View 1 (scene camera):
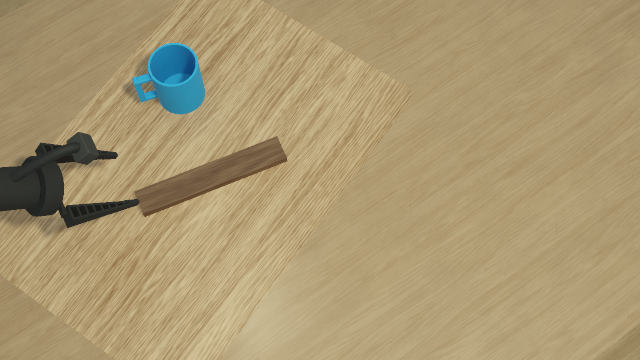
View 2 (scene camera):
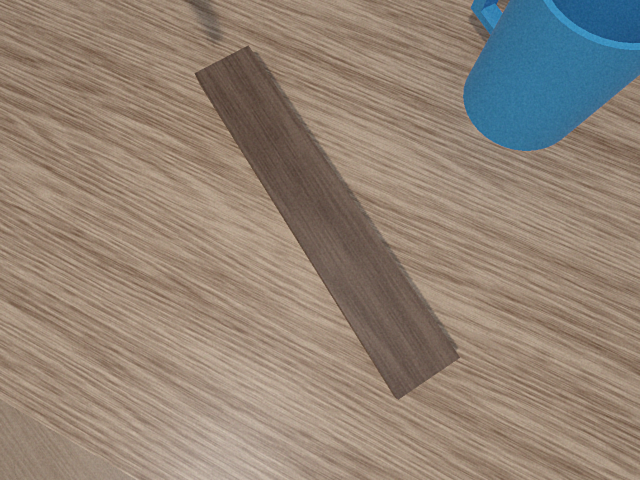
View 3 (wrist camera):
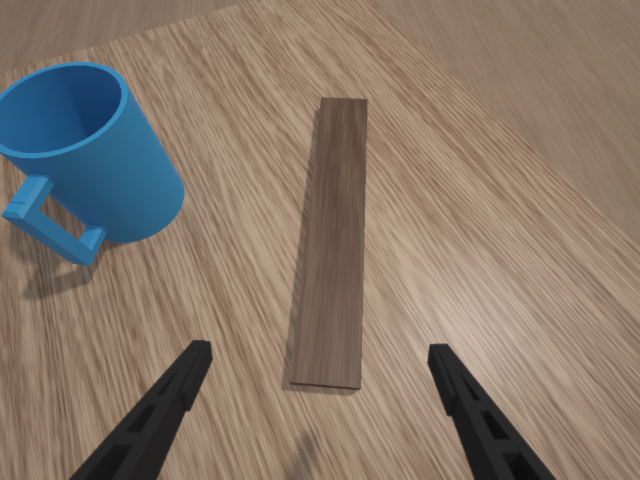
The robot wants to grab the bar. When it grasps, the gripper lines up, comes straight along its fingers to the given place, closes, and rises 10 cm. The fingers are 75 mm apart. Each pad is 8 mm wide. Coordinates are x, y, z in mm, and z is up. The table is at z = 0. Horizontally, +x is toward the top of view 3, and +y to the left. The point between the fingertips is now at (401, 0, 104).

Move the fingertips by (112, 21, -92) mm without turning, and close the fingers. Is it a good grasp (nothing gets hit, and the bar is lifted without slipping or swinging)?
No

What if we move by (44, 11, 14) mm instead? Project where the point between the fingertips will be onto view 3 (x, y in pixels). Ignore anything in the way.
(288, 223)

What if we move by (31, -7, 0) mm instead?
(336, 268)

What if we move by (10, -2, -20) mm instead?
(325, 336)

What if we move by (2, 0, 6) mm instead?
(319, 341)

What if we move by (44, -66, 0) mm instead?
(484, 239)

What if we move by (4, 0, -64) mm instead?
(321, 367)

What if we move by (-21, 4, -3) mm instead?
(307, 419)
